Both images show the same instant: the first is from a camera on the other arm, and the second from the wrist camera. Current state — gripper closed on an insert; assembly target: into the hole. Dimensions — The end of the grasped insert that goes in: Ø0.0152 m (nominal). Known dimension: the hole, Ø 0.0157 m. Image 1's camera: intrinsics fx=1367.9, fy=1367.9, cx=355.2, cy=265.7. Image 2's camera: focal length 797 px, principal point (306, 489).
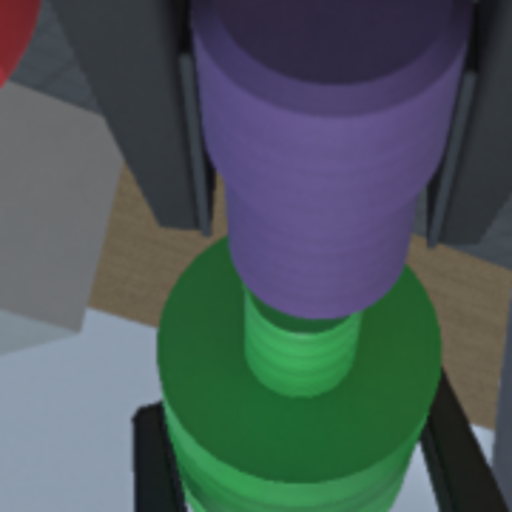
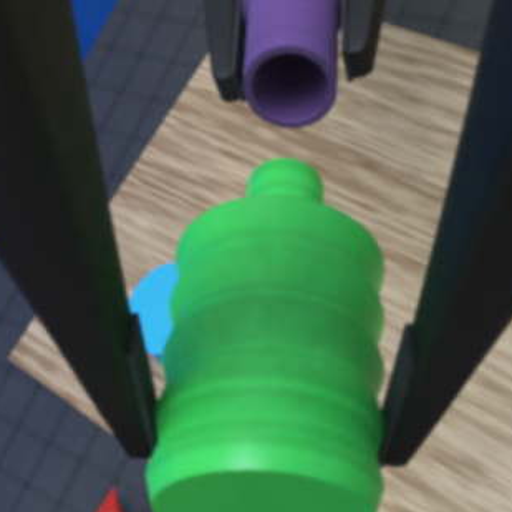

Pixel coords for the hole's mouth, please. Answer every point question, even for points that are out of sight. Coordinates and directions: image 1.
(319, 236)
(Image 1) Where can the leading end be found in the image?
(305, 280)
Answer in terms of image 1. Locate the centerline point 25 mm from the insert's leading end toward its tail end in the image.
(299, 354)
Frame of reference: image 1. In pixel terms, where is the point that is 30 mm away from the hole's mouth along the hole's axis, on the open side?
(313, 341)
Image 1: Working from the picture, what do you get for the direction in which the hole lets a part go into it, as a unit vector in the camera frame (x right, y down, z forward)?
[0.05, -0.43, -0.90]
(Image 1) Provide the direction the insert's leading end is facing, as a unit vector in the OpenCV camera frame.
[0.07, -0.42, -0.90]
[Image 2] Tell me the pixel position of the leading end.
(286, 186)
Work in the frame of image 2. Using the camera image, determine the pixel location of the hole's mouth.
(290, 89)
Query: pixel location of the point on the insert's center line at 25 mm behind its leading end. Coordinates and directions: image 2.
(279, 288)
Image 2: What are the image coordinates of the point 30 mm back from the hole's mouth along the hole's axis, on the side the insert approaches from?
(285, 201)
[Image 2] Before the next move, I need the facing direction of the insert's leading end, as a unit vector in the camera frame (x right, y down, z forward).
[0.04, -0.91, 0.41]
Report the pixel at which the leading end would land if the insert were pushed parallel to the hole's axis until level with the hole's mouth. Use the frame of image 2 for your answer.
(289, 109)
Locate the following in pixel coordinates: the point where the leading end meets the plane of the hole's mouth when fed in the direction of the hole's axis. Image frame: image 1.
(308, 197)
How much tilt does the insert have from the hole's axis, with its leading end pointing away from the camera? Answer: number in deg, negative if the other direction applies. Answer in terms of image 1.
0
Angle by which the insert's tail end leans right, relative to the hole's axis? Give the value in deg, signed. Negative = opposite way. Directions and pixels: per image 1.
-1
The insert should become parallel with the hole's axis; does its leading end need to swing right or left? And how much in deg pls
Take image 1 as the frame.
1° left
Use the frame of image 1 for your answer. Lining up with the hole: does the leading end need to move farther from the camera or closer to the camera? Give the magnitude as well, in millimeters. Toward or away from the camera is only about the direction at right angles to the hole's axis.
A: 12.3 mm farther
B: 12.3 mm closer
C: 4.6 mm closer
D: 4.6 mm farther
C
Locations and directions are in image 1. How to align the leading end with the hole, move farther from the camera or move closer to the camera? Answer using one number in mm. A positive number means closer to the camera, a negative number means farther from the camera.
4.6
